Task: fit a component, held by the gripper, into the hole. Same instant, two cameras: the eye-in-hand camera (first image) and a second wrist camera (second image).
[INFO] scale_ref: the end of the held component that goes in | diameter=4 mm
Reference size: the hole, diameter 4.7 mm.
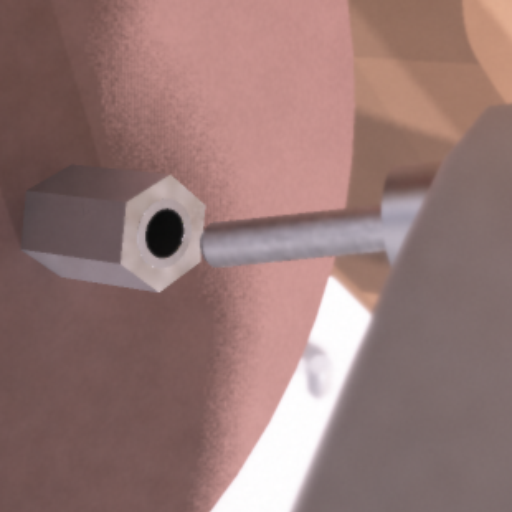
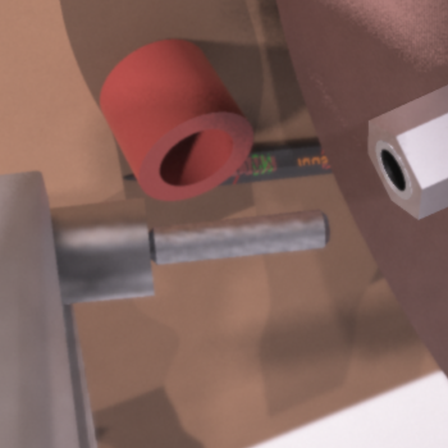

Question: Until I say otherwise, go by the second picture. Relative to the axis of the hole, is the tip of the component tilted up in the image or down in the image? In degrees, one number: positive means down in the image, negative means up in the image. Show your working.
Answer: Tip at (327, 228)
20 mm back along its center line: (130, 248)
If it were straight, that would be at (146, 308)
The difference has a component of 61.3 px up in the image
At about 9.61 px/mm, that's 61.3 / 9.61 = 6.4 mm
Its tail end leans asin(6.4 / 20) = 19° that way, so its tip points down in the image
Final answer: 19

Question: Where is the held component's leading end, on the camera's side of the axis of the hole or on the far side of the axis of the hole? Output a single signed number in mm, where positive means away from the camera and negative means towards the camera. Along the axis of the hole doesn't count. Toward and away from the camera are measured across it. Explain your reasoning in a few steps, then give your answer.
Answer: The second picture: tip at (327, 228), hole at (393, 169)
The first picture: tip at (208, 245), hole at (164, 233)
Let g be the gap along the axis, d the offset away from the second picture's camera, and s the offset downward in the second picture
s ≈ 2.6 mm
In the second picture it looks 8.0 mm out along the axis: 0.95 g + 0.31 d = 8.0
In the first picture it looks 0.6 mm across the axis (down is positive): -0.81 d + 0.59 s = 0.6
Solving: g = 8.0 mm, d = 1.2 mm
Final answer: 1.2

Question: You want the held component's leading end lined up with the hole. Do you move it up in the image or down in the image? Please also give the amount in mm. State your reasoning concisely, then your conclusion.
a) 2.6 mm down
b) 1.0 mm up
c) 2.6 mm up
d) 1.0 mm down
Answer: Tip at (327, 228), hole at (393, 169)
Gap along the axis ≈ 8.1 mm
Pushed straight in, it lands at (401, 194)
Its miss has a component of 26.2 px down in the image
Scale that way ≈ 10.01 px/mm
Offset = 26.2 / 10.01 = 2.6 mm
Final answer: c

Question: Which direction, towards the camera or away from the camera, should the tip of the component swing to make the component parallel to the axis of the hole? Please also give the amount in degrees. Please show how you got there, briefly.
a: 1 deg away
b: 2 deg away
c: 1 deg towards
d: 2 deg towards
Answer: If it were straight, the component would be seen about 77° from end-on
It's seen about 79° from end-on
Its tail end leans 79 - 77 = 2° away from the camera, so its tip points towards the camera
Final answer: b
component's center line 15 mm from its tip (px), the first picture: (370, 229)
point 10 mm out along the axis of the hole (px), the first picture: (248, 244)
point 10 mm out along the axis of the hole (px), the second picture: (300, 211)
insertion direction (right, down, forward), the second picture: [0.91, -0.41, -0.08]
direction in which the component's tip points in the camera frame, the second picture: [0.98, -0.10, -0.15]
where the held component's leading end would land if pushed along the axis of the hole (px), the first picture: (140, 236)

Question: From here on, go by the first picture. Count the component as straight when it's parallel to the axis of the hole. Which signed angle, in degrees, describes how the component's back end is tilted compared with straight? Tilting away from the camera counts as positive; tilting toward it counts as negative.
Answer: +14°
